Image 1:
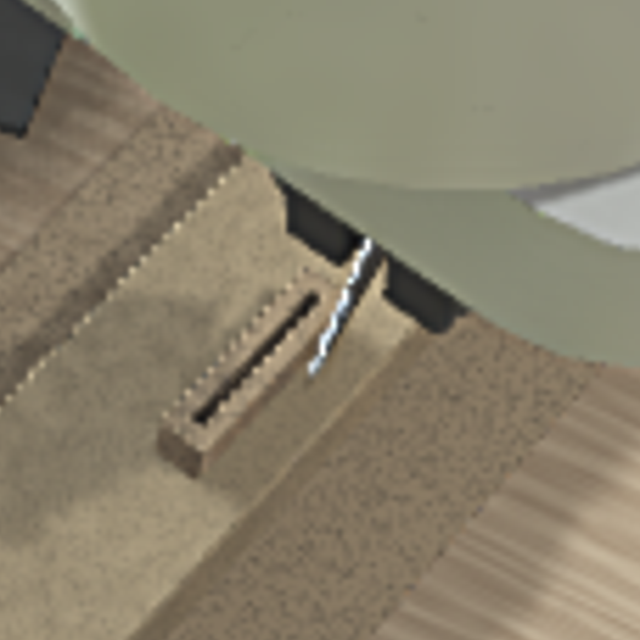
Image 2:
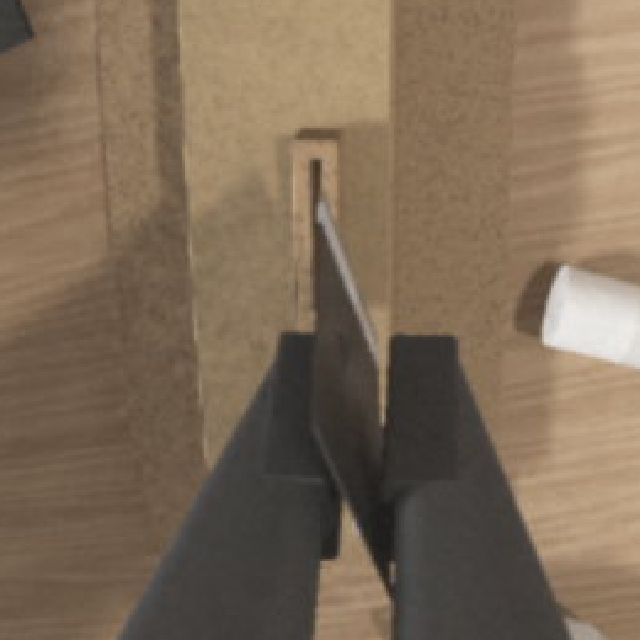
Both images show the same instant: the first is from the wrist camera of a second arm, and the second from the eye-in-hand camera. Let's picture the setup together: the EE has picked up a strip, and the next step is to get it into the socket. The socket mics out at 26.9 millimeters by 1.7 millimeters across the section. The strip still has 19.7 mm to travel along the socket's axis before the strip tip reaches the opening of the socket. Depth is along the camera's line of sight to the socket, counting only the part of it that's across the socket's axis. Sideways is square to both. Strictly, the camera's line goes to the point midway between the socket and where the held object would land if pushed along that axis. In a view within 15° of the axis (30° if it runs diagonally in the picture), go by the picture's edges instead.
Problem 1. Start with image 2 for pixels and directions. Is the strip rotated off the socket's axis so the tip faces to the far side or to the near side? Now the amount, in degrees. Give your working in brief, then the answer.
Tip at x=349, y=266
50 mm back along its center line: x=354, y=479
If it were straight, that would be at x=311, y=432
The difference has a component of 36.7 px to the far side
At about 7.95 px/mm, that's 36.7 / 7.95 = 4.6 mm
Its rear end leans asin(4.6 / 50) = 5° that way, so its tip points to the near side
Answer: Near side, 5°
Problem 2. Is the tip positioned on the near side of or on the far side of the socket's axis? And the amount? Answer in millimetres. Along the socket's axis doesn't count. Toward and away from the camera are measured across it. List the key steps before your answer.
Image 2: tip at x=349, y=266, socket at x=316, y=237
Image 1: tip at x=343, y=299, socket at x=257, y=357
Let g be the gap along the axis, d the offset away from image 2's camera, and s the offset to the right in image 2
s ≈ 6.1 mm
In image 2 it looks 2.6 mm out along the axis: 0.34 g + 0.94 d - 0.05 s = 2.6
In image 1 it looks 10.3 mm out along the axis: 0.53 g - 0.7 d - 0.49 s = 10.3
Solving: g = 19.7 mm, d = -4.0 mm
Answer: Near side, 4.0 mm
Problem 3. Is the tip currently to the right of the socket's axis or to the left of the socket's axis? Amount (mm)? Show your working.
Tip at x=349, y=266, socket at x=316, y=237
Gap along the axis ≈ 19.7 mm
Pushed straight in, it lands at x=358, y=224
Its miss has a component of 36.8 px right
Scale that way ≈ 6.02 px/mm
Offset = 36.8 / 6.02 = 6.1 mm
Answer: Right, 6.1 mm
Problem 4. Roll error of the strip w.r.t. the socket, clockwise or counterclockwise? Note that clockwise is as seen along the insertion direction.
Counterclockwise
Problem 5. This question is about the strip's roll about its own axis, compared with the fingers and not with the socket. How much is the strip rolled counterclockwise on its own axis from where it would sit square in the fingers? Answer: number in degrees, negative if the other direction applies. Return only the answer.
17
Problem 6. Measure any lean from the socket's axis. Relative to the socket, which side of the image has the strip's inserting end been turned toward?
Left
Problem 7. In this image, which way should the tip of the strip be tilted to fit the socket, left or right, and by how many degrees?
Right, 7 degrees
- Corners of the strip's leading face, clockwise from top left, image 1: x=375, y=215, x=381, y=217, x=310, y=385, x=304, y=383
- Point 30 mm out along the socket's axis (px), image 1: x=305, y=235
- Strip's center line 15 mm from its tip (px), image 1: x=371, y=250
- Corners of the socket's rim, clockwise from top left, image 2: x=310, y=158, x=321, y=158, x=323, y=312, x=313, y=311
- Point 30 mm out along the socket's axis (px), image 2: x=293, y=306
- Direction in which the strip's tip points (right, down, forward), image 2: [-0.09, -0.46, 0.88]
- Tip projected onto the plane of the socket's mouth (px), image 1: x=309, y=375
